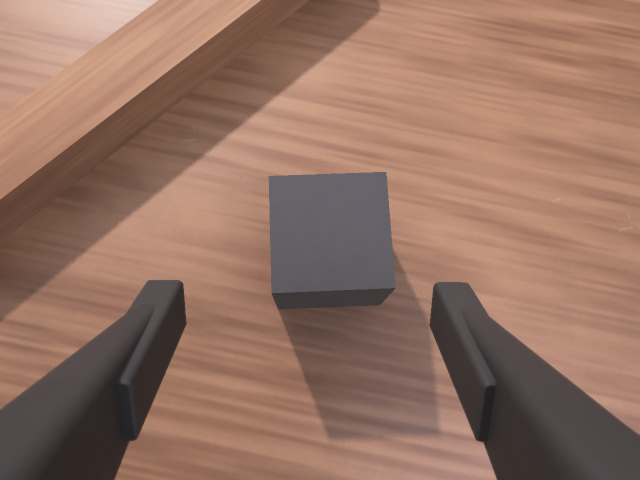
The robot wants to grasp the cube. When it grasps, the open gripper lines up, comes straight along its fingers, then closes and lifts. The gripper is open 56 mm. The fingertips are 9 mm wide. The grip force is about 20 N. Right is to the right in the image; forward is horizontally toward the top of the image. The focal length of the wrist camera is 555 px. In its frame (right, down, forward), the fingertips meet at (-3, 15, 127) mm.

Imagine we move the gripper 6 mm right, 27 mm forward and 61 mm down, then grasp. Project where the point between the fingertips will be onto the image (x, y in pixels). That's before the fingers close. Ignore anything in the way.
(326, 252)

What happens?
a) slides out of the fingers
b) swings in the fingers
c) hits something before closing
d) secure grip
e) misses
d
